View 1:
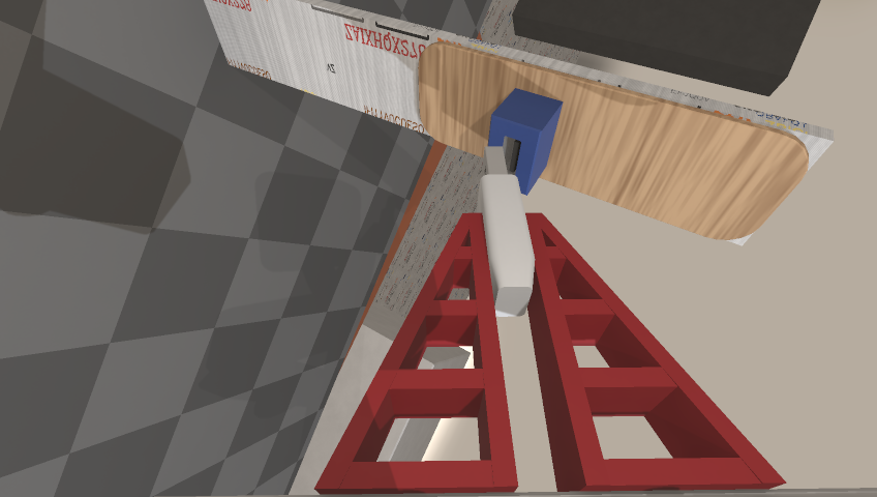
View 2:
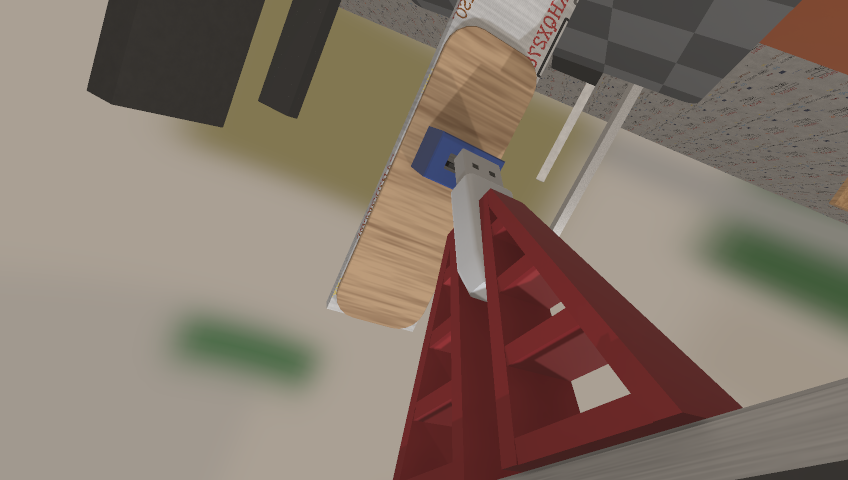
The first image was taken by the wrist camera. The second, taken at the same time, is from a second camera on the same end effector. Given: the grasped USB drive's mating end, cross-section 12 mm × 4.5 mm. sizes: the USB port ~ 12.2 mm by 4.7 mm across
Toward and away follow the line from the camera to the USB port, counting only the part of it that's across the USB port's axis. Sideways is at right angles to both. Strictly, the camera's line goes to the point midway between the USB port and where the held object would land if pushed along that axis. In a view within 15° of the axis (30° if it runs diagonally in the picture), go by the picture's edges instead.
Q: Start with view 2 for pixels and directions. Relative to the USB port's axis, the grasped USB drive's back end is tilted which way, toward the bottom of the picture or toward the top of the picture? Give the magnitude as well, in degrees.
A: 31.0 degrees down
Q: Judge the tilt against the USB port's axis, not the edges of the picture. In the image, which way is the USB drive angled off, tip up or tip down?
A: Tip up
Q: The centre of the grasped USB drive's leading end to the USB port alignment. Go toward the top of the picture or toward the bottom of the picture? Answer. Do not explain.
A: down
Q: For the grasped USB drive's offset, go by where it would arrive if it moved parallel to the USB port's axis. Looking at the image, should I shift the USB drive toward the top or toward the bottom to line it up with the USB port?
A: Shift it toward the bottom of the image.
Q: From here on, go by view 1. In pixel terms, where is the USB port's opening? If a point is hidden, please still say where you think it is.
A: (509, 158)
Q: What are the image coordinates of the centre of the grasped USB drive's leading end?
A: (491, 165)
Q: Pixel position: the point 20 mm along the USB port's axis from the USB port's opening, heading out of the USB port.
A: (475, 203)
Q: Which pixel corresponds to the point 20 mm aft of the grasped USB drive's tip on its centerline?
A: (499, 220)
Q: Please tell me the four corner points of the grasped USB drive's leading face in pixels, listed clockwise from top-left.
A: (484, 145), (502, 145), (497, 183), (480, 183)
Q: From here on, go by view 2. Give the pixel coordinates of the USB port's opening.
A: (465, 169)
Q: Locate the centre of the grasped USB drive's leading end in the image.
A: (476, 162)
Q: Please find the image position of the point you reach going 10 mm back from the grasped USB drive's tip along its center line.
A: (480, 187)
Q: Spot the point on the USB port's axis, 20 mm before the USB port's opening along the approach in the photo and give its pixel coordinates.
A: (494, 184)
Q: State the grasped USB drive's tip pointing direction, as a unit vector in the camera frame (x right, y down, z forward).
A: [-0.01, -0.76, 0.65]
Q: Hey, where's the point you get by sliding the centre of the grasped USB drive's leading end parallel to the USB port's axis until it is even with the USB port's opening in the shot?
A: (469, 159)
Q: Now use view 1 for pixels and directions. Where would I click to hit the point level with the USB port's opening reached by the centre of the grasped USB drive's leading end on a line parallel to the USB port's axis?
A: (499, 154)
